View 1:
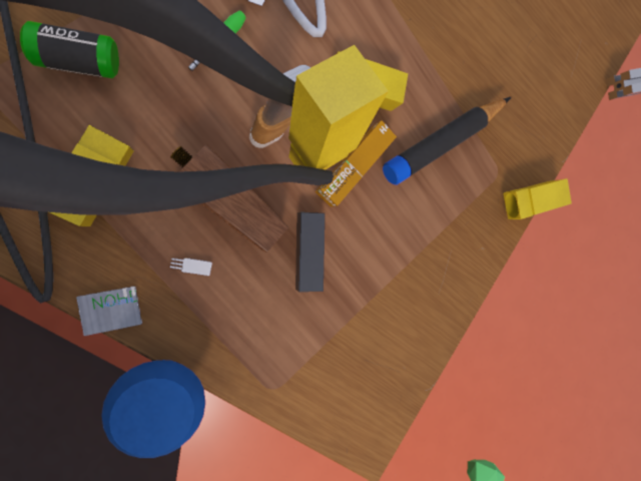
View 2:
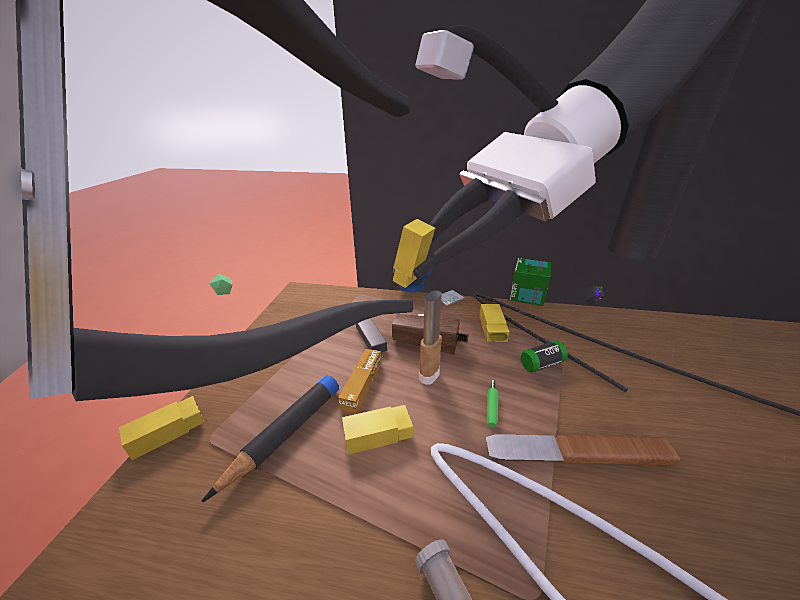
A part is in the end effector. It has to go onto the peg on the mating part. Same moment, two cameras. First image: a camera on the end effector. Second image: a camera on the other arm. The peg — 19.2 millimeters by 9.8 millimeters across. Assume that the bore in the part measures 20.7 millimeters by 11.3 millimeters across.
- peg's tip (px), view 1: (295, 80)
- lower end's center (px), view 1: (318, 156)
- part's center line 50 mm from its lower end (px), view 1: (341, 88)
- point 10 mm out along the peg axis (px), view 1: (301, 71)
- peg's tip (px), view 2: (433, 295)
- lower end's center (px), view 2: (405, 279)
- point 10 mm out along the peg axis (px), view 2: (433, 285)
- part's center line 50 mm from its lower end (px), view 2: (418, 230)
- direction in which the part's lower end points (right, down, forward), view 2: [-0.21, 0.75, 0.63]
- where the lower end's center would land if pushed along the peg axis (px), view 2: (405, 281)
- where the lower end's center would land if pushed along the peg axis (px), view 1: (317, 157)
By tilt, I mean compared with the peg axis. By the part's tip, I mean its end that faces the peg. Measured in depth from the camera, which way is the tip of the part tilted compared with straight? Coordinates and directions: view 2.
Away from the camera
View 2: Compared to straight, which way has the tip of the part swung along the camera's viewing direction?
Away from the camera
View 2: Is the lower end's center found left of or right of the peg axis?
left
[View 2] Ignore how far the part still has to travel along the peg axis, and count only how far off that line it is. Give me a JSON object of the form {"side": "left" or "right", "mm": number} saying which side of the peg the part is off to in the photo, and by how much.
{"side": "left", "mm": 24.3}
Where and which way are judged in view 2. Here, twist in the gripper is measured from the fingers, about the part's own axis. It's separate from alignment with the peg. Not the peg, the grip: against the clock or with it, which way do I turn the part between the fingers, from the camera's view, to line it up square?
with
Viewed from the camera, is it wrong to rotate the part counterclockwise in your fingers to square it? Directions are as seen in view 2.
Yes
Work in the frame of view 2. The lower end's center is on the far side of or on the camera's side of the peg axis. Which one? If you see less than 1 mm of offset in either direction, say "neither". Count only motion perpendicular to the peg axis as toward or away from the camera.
far side
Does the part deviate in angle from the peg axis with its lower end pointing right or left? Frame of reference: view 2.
left
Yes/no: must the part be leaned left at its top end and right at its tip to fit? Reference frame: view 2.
yes
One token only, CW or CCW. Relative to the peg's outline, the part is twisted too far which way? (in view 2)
CCW
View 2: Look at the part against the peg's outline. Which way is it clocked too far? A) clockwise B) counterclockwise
B
